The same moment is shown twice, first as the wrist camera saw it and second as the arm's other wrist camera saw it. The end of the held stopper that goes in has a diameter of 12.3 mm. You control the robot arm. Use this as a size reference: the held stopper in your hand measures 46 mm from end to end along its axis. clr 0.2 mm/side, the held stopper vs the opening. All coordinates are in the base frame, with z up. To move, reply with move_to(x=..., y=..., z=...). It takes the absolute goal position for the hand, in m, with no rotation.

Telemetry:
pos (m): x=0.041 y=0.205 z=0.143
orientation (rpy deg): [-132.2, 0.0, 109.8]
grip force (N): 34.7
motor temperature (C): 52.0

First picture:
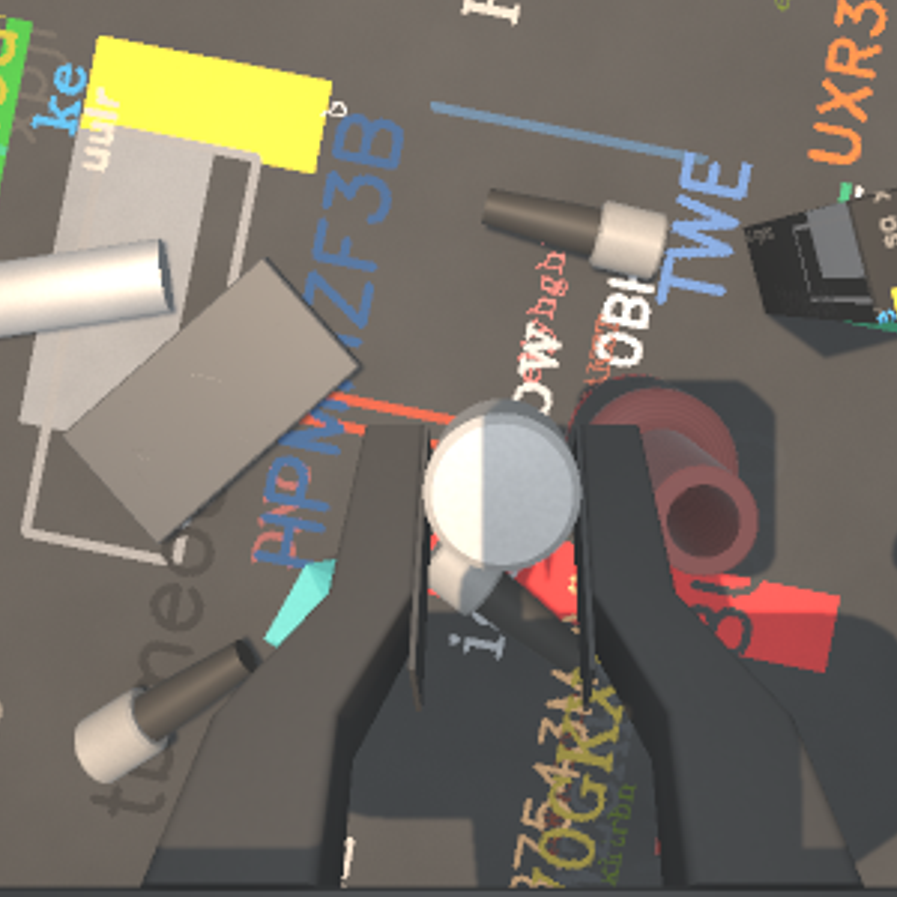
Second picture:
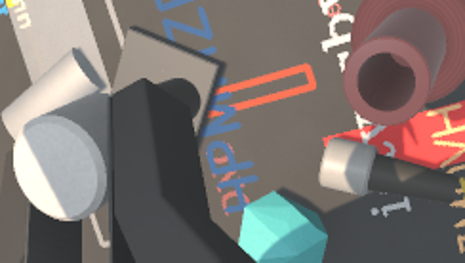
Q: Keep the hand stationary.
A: move_to(x=0.041, y=0.205, z=0.143)
